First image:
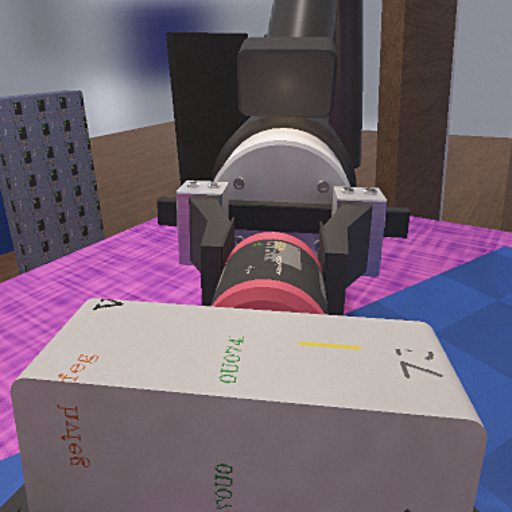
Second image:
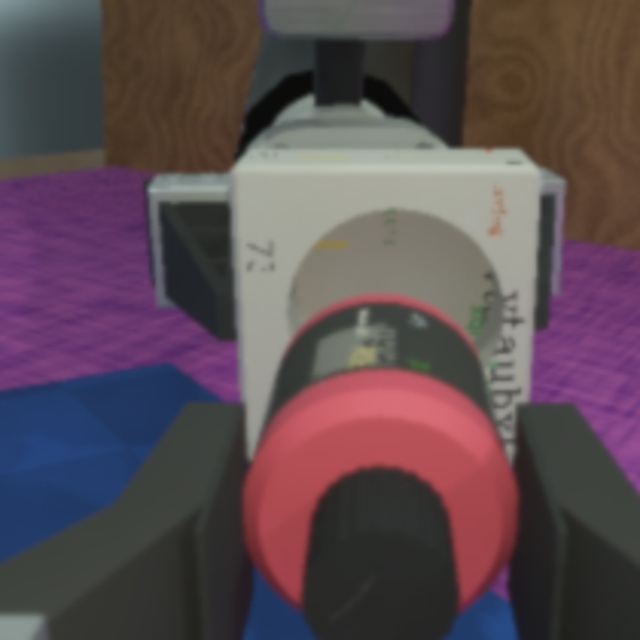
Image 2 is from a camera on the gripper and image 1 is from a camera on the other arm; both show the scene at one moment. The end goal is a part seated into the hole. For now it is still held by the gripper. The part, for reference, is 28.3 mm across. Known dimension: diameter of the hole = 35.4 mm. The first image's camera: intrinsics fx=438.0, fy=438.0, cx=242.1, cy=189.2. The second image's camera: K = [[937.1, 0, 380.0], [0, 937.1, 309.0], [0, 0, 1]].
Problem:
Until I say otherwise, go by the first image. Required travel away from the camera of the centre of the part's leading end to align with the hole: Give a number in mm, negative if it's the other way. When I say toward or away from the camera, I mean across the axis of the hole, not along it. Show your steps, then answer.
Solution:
The first image: leading end at [264, 351], hole at [238, 445]
The second image: leading end at [380, 388], hole at [395, 315]
Let g be the gap along the axis, d the offset away from the first image's camera, and s the offset to the right in the first image
s ≈ 2.6 mm
In the first image it looks 17.9 mm out along the axis: 0.72 g - 0.69 d + 0.02 s = 17.9
In the second image it looks 9.8 mm out along the axis: 0.31 g + 0.95 d + 0.04 s = 9.8
Solving: g = 26.3 mm, d = 1.6 mm
Answer: -1.6

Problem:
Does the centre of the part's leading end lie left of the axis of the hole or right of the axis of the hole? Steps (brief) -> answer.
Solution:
Leading end at [264, 351], hole at [238, 445]
Gap along the axis ≈ 26.3 mm
Pushed straight in, it lands at [253, 456]
Its miss has a component of 16.8 px right
Scale that way ≈ 6.47 px/mm
Offset = 16.8 / 6.47 = 2.6 mm
Answer: Right
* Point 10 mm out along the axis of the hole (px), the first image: [245, 398]
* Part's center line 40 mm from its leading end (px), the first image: [273, 269]
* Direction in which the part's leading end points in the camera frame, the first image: [-0.12, 0.27, -0.96]
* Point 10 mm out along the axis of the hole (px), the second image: [396, 336]
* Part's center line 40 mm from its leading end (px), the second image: [380, 550]
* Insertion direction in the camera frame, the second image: [0.00, -0.31, 0.95]
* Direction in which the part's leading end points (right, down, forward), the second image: [0.00, -0.31, 0.95]
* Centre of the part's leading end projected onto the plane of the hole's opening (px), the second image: [380, 326]
